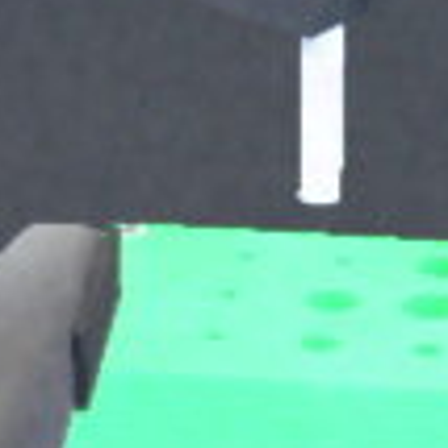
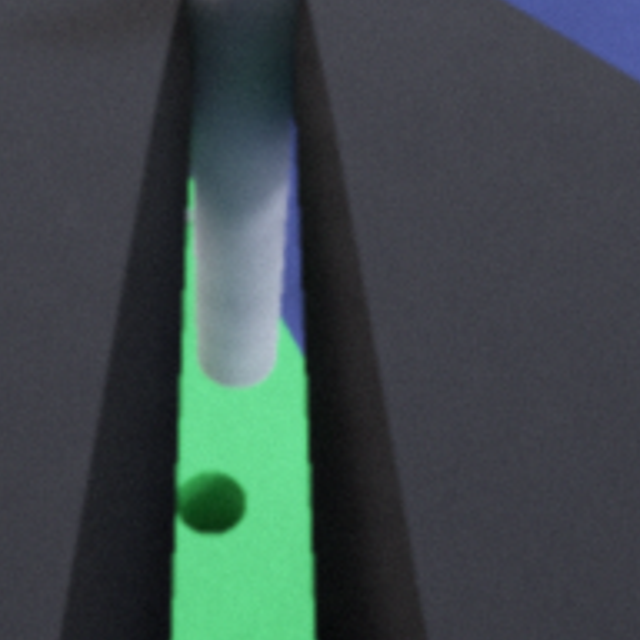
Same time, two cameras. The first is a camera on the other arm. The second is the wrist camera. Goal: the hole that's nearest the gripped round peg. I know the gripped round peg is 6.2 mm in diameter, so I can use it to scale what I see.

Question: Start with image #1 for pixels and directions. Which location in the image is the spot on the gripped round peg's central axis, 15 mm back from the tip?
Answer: [321, 106]

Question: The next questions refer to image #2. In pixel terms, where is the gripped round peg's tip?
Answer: [236, 354]

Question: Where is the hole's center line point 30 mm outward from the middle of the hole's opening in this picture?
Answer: [204, 351]

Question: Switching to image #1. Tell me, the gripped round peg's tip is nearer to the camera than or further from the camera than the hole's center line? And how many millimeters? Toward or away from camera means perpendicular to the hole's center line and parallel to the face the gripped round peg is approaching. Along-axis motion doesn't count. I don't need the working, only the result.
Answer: 2.8 mm nearer

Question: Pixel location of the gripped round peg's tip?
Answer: [320, 195]

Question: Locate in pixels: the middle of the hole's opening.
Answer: [318, 343]

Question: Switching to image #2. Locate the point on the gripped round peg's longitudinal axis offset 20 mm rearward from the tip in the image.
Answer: [239, 208]

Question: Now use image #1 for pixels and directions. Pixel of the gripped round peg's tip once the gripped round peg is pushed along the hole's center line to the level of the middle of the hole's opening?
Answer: [317, 350]

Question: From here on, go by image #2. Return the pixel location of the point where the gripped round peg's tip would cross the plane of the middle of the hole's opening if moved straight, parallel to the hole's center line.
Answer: [237, 490]

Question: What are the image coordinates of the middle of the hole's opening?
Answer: [211, 503]

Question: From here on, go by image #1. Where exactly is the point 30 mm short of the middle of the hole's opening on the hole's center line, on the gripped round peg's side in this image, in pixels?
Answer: [320, 173]

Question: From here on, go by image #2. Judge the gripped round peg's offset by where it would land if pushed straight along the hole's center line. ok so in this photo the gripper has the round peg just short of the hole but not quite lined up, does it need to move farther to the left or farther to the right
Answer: farther to the left

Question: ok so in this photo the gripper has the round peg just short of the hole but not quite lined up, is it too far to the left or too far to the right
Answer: too far to the right
